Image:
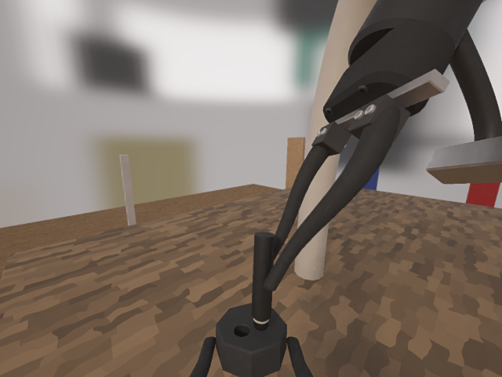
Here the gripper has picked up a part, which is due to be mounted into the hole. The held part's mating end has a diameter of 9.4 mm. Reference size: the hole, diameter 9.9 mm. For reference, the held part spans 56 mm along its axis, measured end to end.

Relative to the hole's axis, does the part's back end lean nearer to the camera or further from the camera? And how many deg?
nearer, 1 degree
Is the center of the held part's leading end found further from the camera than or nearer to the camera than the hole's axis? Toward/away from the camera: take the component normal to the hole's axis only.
nearer
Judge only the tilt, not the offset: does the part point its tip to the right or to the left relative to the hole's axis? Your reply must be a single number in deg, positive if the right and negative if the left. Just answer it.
-2
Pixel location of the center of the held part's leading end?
(260, 326)
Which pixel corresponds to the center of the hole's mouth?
(241, 330)
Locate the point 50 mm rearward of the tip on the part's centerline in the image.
(264, 244)
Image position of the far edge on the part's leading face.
(260, 321)
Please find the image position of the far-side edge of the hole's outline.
(242, 324)
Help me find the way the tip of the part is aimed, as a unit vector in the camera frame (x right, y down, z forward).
[-0.04, 1.00, 0.05]
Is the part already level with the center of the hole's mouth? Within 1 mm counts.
no
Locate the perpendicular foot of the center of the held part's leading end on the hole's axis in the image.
(241, 323)
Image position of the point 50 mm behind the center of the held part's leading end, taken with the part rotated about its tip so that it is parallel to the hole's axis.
(260, 244)
